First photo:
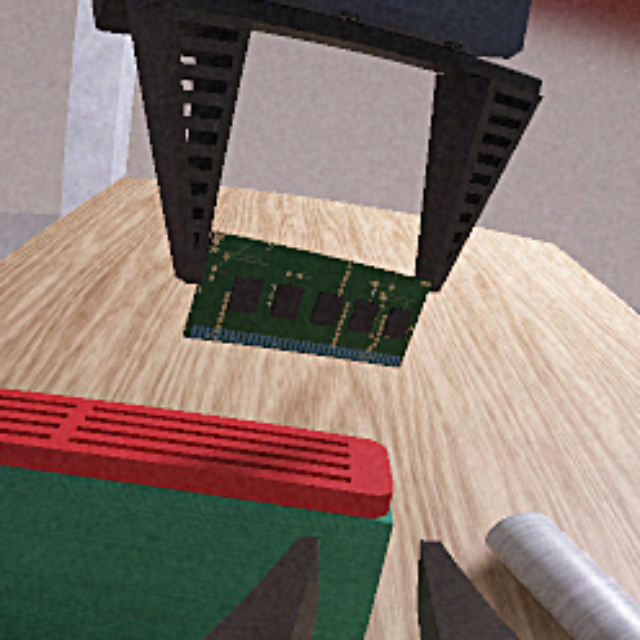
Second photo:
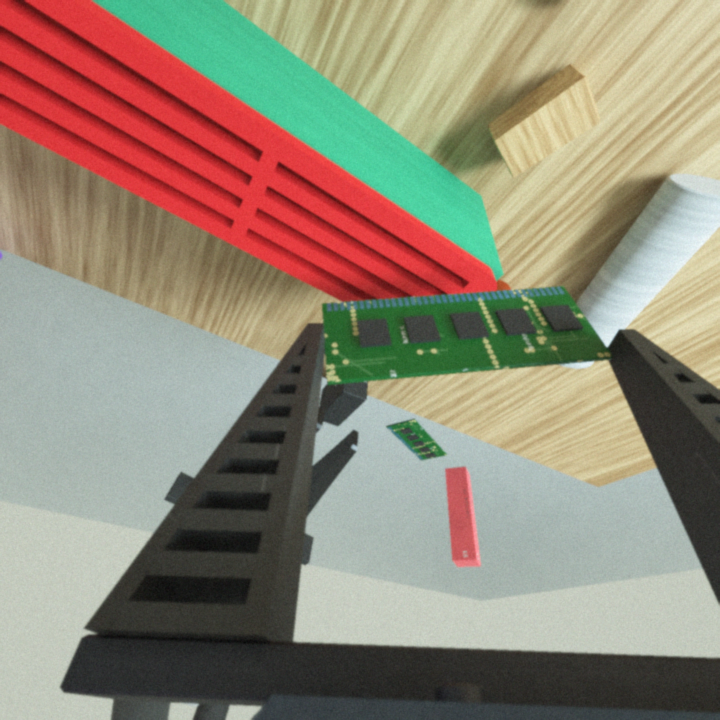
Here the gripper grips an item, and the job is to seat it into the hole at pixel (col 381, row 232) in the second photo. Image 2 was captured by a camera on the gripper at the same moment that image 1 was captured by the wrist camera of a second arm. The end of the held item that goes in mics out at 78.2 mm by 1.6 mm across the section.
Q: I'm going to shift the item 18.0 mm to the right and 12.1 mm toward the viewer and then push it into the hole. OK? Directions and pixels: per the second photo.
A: No. That move goes the wrong way. Tilt the item's back end 7° to the left and 6° toward the viewer, pivoting on its leading end. Twist it 32° clockwise, as seen from its back end. Shift the item 18.0 mm to the left and 12.1 mm toward the viewer. Then push it straight in.
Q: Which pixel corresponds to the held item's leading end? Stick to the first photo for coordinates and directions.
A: (300, 352)
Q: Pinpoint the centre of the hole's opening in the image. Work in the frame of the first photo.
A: (218, 425)
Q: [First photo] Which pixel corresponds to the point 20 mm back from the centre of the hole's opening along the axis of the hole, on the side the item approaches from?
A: (226, 363)
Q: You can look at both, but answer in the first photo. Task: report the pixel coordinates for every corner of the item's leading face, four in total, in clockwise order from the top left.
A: (187, 336), (393, 366), (395, 367), (190, 338)
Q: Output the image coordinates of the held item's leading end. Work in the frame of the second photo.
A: (444, 296)
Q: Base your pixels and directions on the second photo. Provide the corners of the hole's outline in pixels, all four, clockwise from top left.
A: (278, 161), (469, 282), (463, 288), (273, 171)
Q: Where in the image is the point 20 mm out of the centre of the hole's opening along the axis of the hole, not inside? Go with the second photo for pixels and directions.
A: (382, 263)
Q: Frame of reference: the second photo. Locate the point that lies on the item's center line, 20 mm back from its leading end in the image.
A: (462, 341)
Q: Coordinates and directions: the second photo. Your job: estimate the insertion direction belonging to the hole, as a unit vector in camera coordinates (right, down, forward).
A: [0.03, -0.71, 0.70]
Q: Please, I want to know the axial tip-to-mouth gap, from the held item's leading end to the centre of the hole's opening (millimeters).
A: 25.6
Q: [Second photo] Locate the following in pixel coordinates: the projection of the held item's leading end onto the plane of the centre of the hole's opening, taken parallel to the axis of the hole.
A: (435, 254)
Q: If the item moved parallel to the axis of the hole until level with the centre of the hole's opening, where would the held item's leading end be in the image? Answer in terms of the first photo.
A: (288, 431)
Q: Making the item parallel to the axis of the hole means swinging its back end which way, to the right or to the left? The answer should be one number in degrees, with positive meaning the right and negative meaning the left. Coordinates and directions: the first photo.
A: -9
